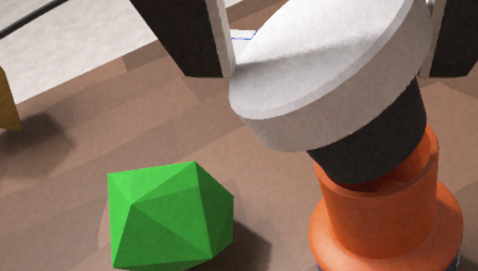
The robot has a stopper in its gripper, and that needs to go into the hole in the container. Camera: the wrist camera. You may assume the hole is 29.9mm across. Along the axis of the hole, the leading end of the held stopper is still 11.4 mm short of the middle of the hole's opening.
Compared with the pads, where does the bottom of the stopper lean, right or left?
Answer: Right
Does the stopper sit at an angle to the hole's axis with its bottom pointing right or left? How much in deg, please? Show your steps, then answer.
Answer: Bottom at [371, 138]
20 mm back along its center line: [331, 67]
If it were straight, that would be at [362, 58]
The difference has a component of 32.5 px left
At about 5.06 px/mm, that's 32.5 / 5.06 = 6.4 mm
Its upper end leans asin(6.4 / 20) = 19° that way, so its bottom points right
So: Right, 19 degrees
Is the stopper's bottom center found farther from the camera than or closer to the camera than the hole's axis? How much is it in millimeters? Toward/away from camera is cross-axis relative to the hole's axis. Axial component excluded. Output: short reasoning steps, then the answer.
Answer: Bottom at [371, 138], hole at [374, 150]
Gap along the axis ≈ 11.4 mm
Pushed straight in, it lands at [375, 172]
Its miss has a component of 22.2 px closer to the camera
Scale that way ≈ 2.69 px/mm
Offset = 22.2 / 2.69 = 8.3 mm
So: Closer, 8.3 mm
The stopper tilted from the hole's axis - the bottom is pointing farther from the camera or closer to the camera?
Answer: Closer
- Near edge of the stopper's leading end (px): [375, 178]
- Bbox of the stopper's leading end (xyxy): [323, 96, 426, 183]
